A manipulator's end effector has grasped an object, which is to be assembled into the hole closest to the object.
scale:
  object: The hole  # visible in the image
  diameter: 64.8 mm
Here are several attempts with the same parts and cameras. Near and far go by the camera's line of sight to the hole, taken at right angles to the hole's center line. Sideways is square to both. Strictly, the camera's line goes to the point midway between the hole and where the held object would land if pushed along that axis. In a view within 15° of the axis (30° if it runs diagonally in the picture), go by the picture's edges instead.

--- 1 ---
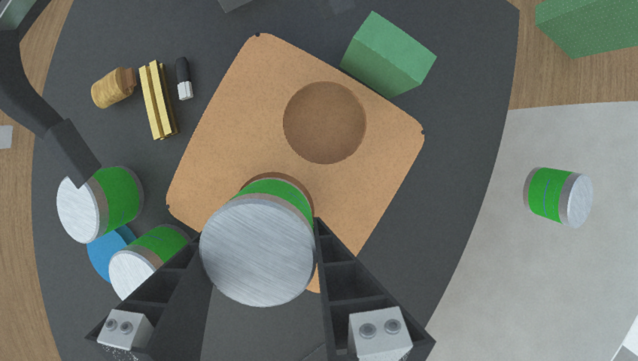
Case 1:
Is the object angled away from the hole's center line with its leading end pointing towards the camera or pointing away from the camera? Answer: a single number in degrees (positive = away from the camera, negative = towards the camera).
0.0
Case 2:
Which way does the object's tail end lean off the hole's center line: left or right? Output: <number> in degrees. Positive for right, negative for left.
0.0
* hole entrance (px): (273, 212)
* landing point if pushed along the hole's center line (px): (273, 212)

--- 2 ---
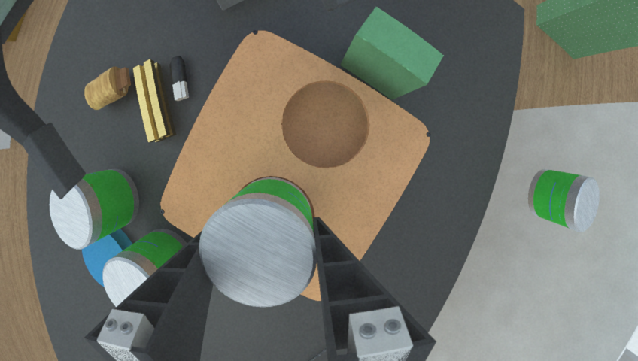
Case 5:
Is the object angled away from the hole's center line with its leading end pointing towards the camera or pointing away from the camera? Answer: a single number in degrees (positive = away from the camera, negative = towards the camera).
0.0
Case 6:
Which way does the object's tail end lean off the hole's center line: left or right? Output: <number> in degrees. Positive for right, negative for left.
0.0
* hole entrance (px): (272, 218)
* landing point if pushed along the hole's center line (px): (272, 216)

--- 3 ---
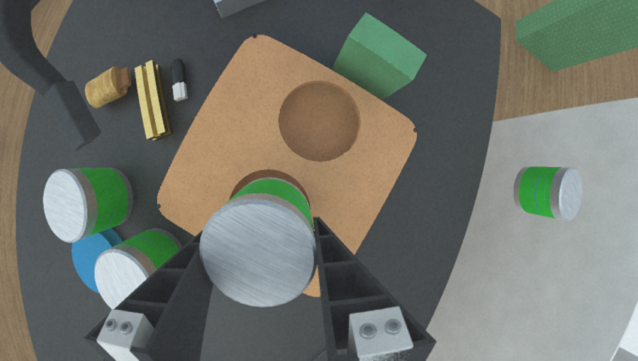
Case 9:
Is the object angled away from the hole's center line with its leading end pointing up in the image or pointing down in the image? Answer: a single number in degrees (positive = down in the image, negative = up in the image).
-5.4
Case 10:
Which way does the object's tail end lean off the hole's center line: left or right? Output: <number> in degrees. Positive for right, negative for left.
-2.5
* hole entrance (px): (268, 211)
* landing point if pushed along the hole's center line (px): (271, 214)

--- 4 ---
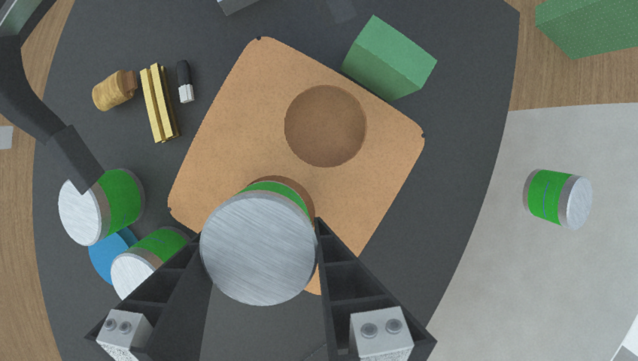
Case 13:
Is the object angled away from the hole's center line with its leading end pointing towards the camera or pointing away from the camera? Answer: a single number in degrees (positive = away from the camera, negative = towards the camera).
+4.4
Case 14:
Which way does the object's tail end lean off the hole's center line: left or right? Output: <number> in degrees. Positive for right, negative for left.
+1.0
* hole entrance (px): (274, 215)
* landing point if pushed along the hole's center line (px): (270, 215)

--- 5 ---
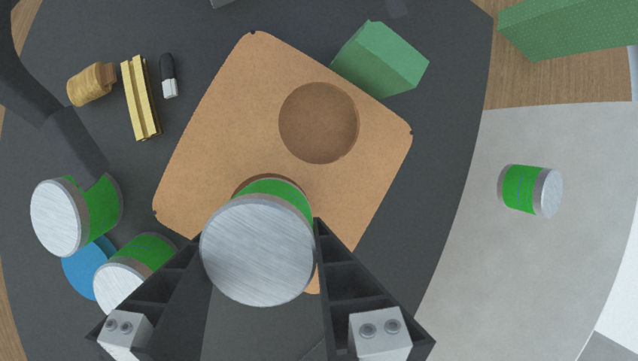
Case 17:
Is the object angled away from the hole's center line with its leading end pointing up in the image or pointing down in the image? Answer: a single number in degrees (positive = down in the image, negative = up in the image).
-0.7
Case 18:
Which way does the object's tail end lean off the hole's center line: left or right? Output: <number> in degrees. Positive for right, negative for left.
-9.2
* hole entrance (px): (269, 214)
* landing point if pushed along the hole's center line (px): (271, 214)

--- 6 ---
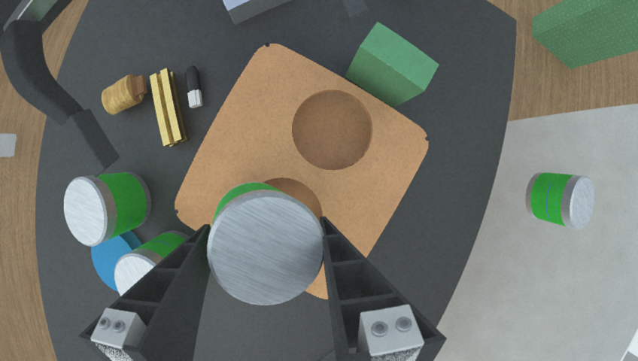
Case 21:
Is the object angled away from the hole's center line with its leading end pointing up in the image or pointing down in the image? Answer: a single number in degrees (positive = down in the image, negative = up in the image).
+0.6
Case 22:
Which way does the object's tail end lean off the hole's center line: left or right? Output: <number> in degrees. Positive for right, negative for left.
+15.9
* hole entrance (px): (282, 217)
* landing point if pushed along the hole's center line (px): (256, 217)

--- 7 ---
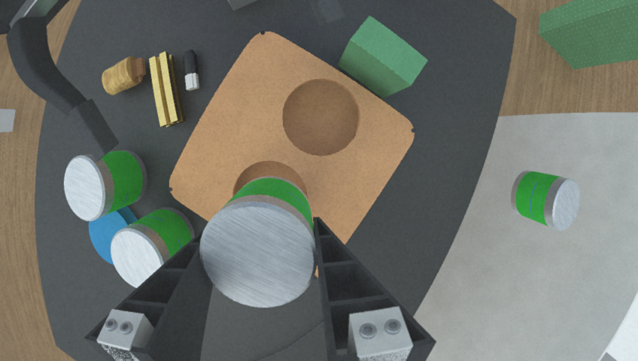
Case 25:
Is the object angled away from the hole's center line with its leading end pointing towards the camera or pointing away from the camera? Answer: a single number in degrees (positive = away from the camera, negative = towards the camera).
-0.9
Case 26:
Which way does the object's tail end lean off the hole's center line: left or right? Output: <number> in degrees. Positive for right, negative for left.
+1.0
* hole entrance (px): (269, 198)
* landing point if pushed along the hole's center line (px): (275, 205)

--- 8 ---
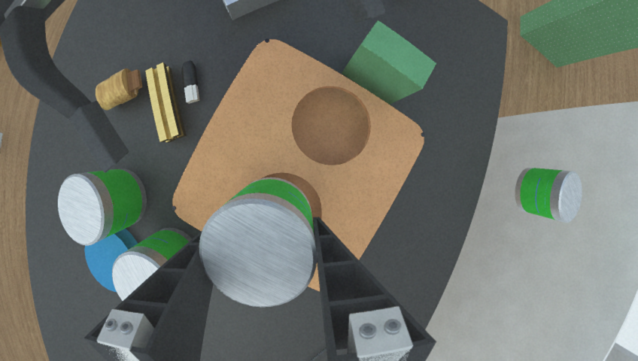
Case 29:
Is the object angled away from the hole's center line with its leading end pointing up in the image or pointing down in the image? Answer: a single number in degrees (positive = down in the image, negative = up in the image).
-3.0
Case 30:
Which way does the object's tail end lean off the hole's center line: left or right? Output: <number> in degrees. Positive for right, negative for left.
-2.9
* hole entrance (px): (282, 212)
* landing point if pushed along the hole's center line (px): (273, 212)
